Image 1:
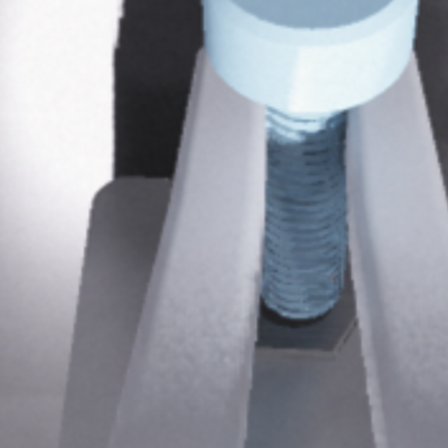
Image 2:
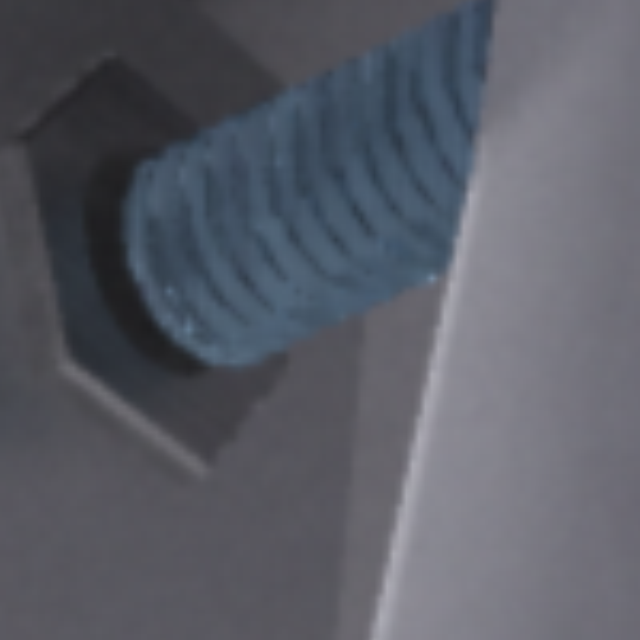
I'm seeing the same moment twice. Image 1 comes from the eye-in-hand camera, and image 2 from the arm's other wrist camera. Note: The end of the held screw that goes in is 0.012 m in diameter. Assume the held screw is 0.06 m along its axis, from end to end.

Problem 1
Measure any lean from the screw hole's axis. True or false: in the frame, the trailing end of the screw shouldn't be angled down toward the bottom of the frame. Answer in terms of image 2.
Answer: False
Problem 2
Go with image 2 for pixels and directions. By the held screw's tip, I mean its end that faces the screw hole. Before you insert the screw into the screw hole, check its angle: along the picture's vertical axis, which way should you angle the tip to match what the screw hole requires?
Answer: Up
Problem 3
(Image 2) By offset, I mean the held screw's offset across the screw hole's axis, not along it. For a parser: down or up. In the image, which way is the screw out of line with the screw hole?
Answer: down
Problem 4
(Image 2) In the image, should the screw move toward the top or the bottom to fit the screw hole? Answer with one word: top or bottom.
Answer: top
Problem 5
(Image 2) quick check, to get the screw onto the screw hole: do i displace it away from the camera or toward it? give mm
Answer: toward the camera, 0.6 mm
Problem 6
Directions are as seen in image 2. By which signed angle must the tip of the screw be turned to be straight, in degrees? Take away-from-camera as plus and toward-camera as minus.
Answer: -3.5°
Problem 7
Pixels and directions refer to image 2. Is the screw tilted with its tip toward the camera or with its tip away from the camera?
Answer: It's tilted 3.5° with its tip away from the camera.
